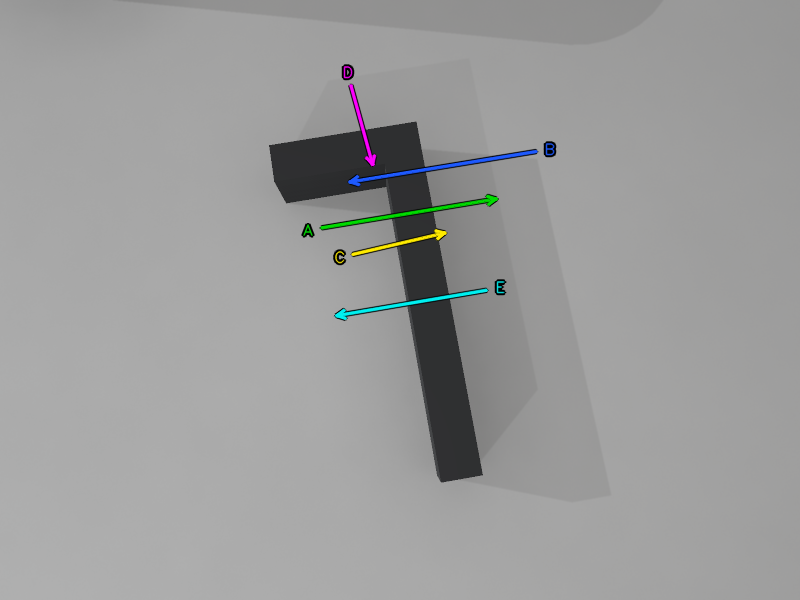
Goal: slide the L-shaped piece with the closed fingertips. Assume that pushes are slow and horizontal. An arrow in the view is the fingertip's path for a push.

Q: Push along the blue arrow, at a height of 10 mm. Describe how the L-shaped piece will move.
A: It slides, and turns counterclockwise by about 20° (seen from above).

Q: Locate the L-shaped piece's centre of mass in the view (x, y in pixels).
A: (402, 266)
